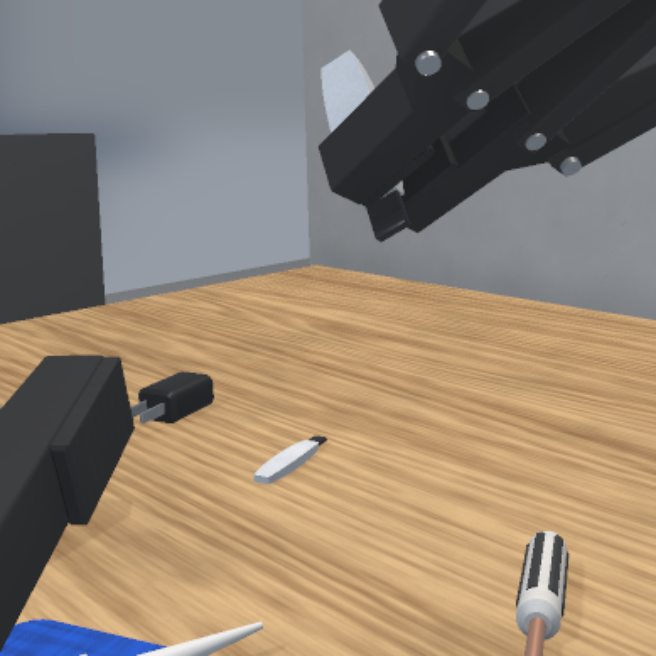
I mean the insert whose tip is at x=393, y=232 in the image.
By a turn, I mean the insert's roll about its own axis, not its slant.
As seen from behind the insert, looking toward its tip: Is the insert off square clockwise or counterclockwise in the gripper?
Counterclockwise
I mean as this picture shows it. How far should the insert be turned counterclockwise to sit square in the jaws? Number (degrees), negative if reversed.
11
